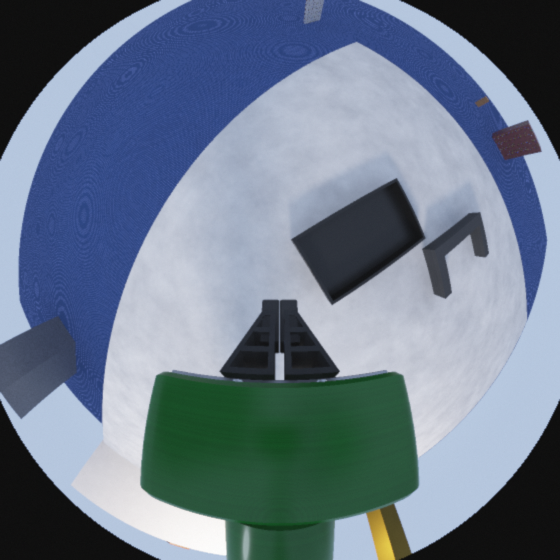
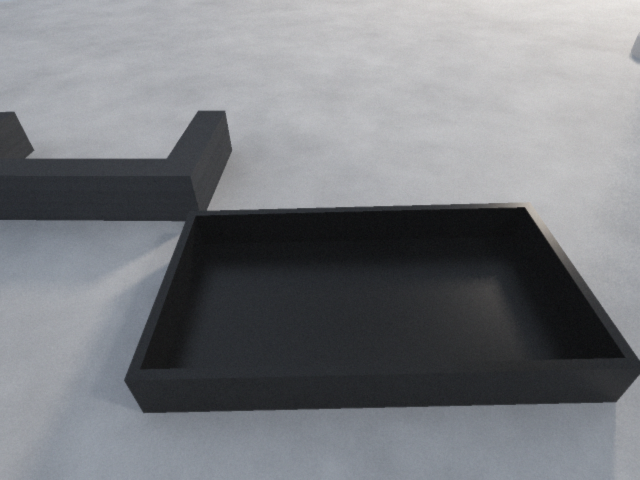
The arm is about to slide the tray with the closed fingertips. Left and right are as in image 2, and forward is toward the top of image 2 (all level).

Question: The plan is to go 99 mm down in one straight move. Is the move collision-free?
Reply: Yes
